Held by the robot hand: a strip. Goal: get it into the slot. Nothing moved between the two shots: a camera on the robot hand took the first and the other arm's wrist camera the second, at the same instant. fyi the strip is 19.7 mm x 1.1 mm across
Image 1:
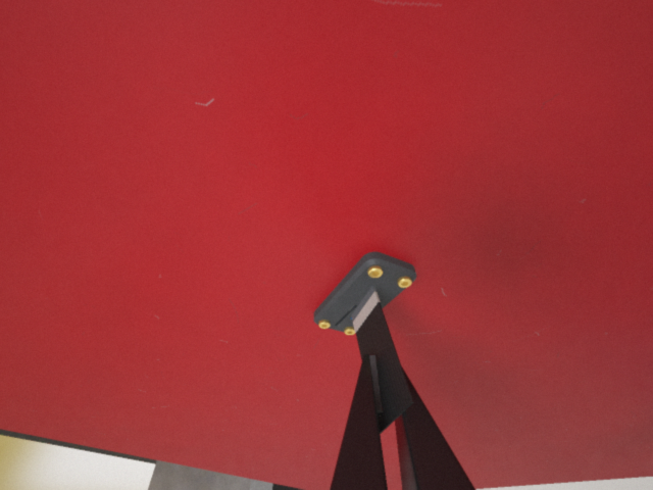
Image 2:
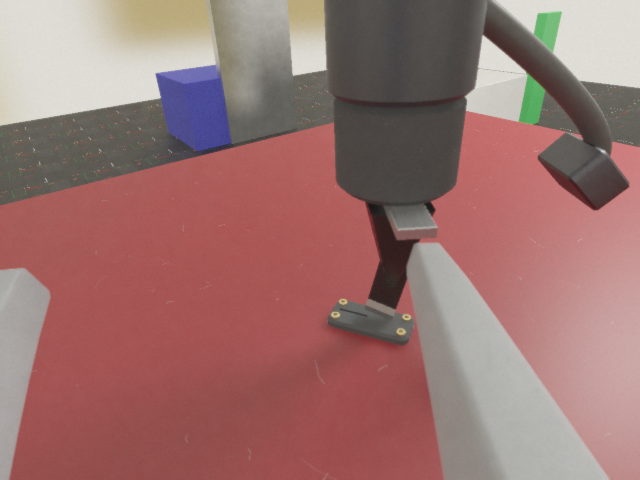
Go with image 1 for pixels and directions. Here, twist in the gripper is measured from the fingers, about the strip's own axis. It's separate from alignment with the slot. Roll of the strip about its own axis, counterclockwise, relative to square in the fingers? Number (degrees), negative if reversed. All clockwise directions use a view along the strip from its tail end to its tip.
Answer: -25
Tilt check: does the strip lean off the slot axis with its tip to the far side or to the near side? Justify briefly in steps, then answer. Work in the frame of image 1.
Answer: If it were straight, the strip would be seen about 56° from end-on
It's seen about 46° from end-on
Its tail end leans 56 - 46 = 10° to the near side, so its tip points to the far side
=> far side
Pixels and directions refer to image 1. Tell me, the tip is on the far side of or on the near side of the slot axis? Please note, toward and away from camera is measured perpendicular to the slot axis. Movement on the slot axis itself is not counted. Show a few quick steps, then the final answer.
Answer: Image 1: tip at (362,301), slot at (345,316)
Image 2: tip at (378,314), slot at (353,312)
Let g be the gap along the axis, d the offset away from image 1's camera, and s the offset to the right in image 1
s ≈ 8.3 mm
In image 1 it looks -6.1 mm out along the axis: 0.85 g + 0.52 d - 0.02 s = -6.1
In image 2 it looks 16.7 mm across the axis (right is positive): -0.97 d + 0.23 s = 16.7
Solving: g = 2.3 mm, d = -15.2 mm
=> near side
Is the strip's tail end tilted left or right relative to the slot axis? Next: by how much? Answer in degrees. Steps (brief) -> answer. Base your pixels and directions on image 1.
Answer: Tip at (362,301)
50 mm back along its center line: (393,414)
If it were straight, that would be at (375,427)
The difference has a component of 17.6 px right
At about 3.15 px/mm, that's 17.6 / 3.15 = 5.6 mm
Its tail end leans asin(5.6 / 50) = 6° that way, so its tip points left
=> right, 6°
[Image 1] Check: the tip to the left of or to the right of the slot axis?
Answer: right
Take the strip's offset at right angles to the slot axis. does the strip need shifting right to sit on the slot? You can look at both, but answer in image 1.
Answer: no
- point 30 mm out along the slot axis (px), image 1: (349,378)
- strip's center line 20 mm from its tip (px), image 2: (385,292)
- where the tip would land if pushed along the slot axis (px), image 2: (378,317)
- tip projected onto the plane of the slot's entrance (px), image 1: (362,296)
